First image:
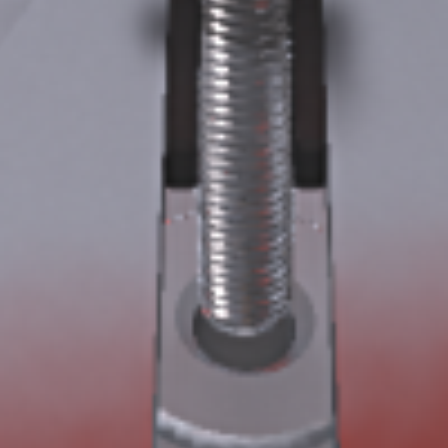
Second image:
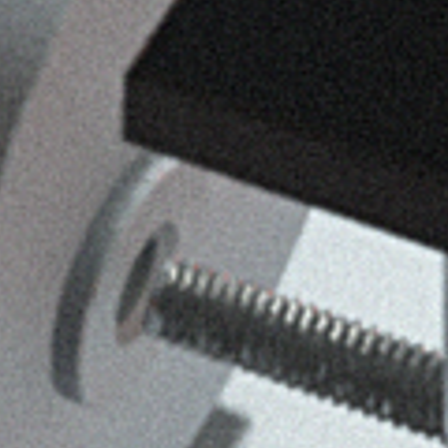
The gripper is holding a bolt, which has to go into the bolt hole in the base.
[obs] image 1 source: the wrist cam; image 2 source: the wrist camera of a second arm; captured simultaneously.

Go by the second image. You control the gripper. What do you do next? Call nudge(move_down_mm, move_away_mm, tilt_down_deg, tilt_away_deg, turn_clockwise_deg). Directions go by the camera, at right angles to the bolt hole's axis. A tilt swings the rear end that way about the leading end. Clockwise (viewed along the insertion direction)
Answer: nudge(-0.4, -0.6, 2, -3, 0)

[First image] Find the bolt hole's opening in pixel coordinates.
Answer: [245, 316]

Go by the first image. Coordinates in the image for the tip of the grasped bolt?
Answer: [245, 299]

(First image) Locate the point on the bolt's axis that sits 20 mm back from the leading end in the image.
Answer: [245, 141]

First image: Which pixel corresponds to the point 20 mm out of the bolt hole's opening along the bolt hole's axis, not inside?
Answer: [261, 163]

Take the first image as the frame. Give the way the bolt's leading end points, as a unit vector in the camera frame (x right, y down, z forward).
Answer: [0.00, 0.70, 0.71]

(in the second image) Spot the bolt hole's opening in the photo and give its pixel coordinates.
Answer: [147, 284]

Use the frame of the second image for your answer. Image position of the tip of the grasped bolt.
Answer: [161, 295]

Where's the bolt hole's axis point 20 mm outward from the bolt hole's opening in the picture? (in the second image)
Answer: [350, 368]

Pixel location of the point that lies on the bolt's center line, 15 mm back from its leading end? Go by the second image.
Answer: [317, 352]

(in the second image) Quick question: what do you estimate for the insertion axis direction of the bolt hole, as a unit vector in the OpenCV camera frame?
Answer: [-0.86, -0.40, 0.31]

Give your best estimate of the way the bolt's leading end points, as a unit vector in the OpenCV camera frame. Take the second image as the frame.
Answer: [-0.89, -0.36, 0.26]

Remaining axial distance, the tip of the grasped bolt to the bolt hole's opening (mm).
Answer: 1.4 mm

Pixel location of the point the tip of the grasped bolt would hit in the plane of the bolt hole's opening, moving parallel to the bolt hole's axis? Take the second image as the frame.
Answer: [147, 289]

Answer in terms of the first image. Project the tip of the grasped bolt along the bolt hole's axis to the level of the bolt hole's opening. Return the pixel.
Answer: [244, 309]

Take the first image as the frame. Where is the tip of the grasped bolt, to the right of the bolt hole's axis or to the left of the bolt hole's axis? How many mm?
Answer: 0.1 mm left

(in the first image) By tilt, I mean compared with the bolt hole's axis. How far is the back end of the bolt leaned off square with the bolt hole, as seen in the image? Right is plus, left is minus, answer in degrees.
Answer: -3.7°

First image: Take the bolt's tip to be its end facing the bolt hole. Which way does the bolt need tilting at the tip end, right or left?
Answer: Left
